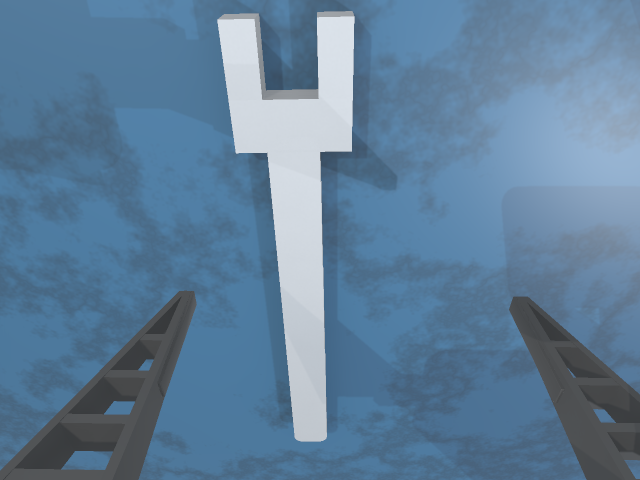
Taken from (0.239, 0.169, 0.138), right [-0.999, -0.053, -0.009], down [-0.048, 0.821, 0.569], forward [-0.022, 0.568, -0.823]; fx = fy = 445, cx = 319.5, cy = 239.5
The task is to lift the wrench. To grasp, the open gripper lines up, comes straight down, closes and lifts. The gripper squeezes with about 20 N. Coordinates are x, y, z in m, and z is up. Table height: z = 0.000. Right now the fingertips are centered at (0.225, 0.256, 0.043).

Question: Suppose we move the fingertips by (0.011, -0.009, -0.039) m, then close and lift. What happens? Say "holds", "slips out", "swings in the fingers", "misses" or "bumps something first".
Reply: holds

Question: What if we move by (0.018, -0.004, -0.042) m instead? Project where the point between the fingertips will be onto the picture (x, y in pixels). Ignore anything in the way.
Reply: (299, 210)
